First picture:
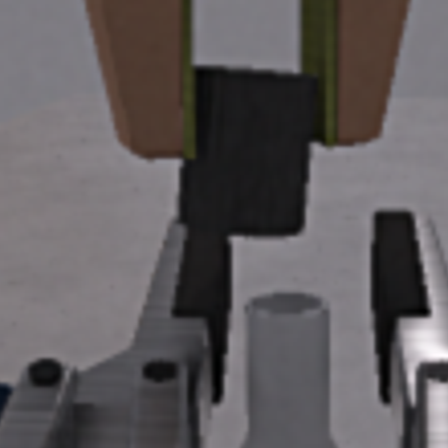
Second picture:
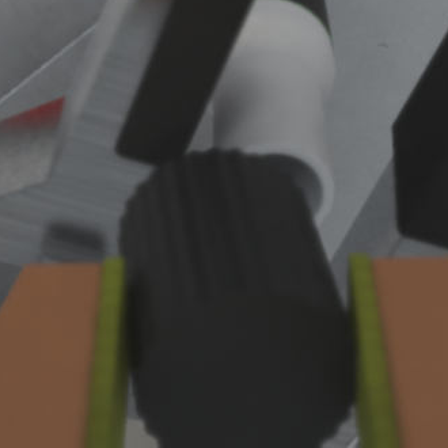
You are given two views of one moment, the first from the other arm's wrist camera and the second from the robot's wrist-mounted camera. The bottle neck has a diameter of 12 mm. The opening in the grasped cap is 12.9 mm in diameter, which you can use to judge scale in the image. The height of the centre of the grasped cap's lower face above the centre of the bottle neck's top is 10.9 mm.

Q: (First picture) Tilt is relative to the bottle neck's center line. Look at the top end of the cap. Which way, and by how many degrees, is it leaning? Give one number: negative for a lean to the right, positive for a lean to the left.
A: -6°
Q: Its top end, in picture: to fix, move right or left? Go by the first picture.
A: left
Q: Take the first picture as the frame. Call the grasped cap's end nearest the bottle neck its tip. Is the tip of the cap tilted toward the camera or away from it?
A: toward
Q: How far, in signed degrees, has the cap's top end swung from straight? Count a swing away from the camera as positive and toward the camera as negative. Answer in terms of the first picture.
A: +5°
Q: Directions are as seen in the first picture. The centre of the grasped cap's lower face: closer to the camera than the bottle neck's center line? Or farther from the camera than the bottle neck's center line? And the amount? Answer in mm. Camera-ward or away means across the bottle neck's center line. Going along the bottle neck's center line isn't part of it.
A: farther, 1.4 mm
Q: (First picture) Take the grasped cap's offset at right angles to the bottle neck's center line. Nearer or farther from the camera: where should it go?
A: nearer
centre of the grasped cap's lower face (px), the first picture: [240, 226]
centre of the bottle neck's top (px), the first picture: [287, 303]
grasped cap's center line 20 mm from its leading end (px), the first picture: [252, 83]
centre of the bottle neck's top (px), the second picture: [273, 194]
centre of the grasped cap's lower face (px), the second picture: [215, 232]
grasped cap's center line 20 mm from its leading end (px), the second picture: [245, 370]
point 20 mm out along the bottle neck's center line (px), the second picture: [283, 324]
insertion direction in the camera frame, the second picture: [0.04, -0.47, 0.88]
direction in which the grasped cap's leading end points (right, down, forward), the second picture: [-0.07, -0.42, 0.91]
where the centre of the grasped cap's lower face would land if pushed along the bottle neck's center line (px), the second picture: [214, 167]
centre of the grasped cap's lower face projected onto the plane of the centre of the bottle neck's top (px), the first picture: [241, 300]
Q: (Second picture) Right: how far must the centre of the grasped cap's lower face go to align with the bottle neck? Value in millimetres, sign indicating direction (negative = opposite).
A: 5.7
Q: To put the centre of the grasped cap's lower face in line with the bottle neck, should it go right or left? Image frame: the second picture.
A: right
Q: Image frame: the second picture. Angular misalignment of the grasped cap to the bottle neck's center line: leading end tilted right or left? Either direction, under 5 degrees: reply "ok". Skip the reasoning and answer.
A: left
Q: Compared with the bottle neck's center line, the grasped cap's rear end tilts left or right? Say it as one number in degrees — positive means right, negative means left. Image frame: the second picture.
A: 7
